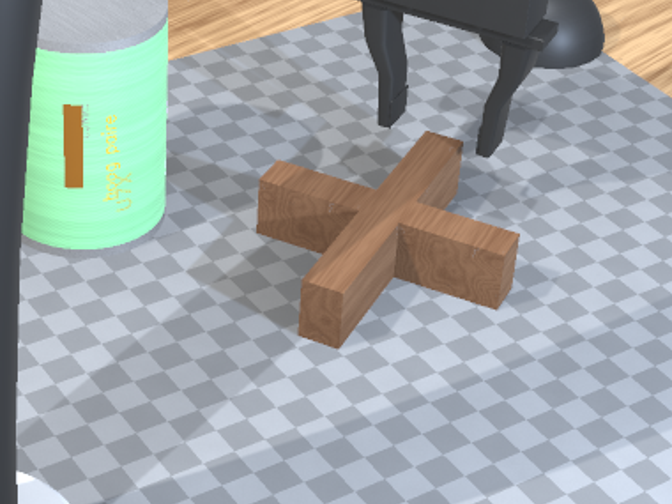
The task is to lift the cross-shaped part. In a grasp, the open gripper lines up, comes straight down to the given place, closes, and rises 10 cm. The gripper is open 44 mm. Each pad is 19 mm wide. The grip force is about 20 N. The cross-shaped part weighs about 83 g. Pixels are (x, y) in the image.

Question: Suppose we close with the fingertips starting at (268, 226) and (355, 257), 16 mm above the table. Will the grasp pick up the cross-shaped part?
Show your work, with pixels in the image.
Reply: Way in: a finger hits the cross-shaped part at (367, 222).
Answer: No
